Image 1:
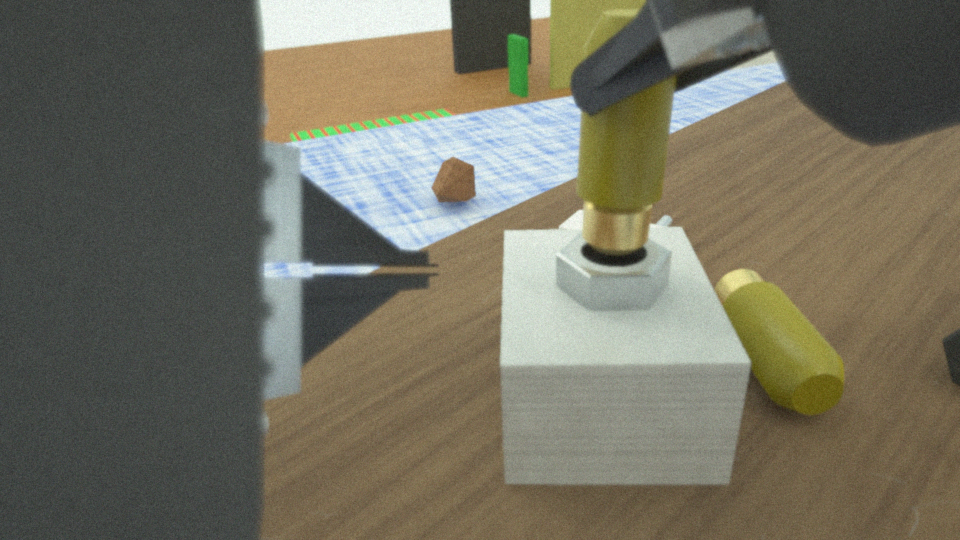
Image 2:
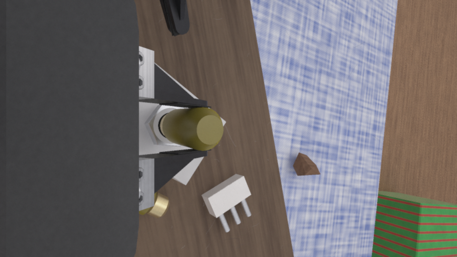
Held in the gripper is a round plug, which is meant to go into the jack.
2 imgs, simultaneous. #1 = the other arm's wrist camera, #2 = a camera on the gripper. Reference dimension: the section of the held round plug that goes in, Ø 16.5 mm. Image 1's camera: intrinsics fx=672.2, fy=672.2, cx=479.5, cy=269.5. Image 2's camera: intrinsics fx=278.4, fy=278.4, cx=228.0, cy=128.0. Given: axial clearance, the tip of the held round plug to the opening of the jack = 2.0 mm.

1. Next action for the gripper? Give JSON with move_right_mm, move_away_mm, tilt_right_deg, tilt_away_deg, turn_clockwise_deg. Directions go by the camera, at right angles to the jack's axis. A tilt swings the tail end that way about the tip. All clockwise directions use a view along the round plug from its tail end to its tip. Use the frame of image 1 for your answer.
{"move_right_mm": 0.0, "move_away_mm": 0.1, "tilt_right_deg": -2, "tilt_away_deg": -2, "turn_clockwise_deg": 0}
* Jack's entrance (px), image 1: (613, 251)
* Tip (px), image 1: (614, 244)
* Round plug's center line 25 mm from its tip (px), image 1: (622, 148)
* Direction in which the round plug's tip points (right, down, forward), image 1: [0.01, 0.89, 0.46]
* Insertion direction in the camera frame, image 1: [0.05, 0.88, 0.48]
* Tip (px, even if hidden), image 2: (172, 125)
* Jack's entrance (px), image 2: (171, 125)
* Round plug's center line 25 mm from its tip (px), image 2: (186, 127)
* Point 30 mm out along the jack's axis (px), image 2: (188, 125)
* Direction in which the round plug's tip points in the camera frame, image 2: [-0.49, -0.04, 0.87]
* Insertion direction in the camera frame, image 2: [-0.49, 0.00, 0.87]
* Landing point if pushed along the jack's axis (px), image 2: (171, 125)
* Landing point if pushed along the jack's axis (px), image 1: (613, 251)
